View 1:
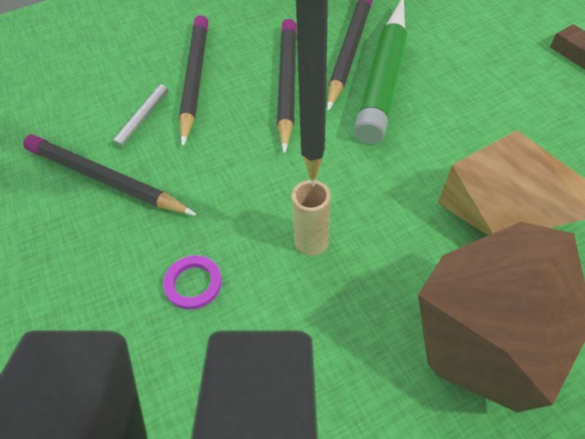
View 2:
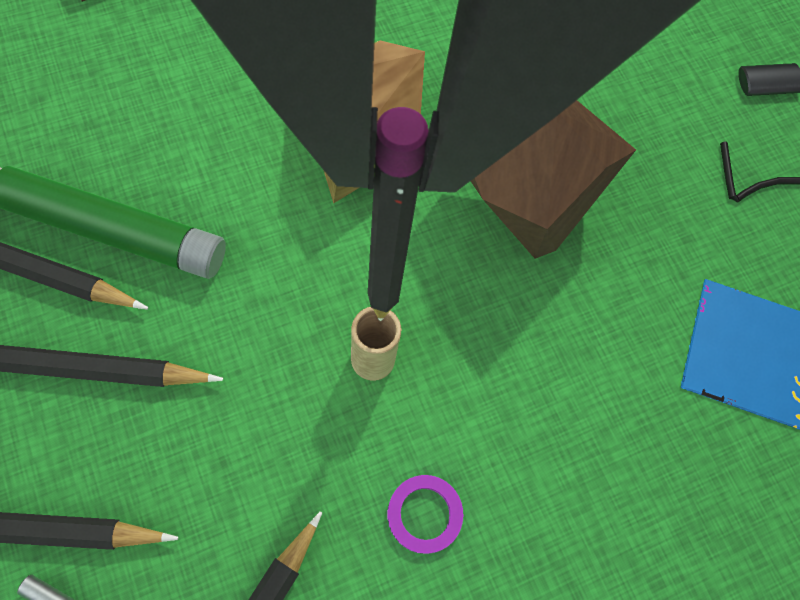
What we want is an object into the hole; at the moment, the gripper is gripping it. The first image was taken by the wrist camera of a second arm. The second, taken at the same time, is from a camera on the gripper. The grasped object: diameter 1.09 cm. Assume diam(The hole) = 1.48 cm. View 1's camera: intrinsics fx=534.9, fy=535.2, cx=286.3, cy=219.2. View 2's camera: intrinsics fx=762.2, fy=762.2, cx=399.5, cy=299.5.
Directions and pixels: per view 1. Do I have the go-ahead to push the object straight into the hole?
Yes. It's lined up and straight, so guide it straight in.
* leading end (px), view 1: (313,185)
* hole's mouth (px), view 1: (311,194)
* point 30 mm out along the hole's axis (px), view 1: (310,152)
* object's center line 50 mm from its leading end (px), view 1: (312,103)
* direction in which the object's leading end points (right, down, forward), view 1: [0.04, 0.58, 0.82]
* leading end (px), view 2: (380,319)
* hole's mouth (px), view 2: (376,329)
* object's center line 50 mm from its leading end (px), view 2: (386,266)
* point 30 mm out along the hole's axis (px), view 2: (379,301)
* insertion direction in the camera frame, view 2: [-0.06, 0.34, 0.94]
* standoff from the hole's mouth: 8.6 mm
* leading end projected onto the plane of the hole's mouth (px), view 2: (379,326)
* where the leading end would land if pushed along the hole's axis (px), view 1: (313,196)
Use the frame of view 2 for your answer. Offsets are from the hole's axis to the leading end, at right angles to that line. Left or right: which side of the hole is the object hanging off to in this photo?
right
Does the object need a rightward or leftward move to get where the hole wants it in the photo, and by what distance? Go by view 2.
Leftward, 1.0 mm
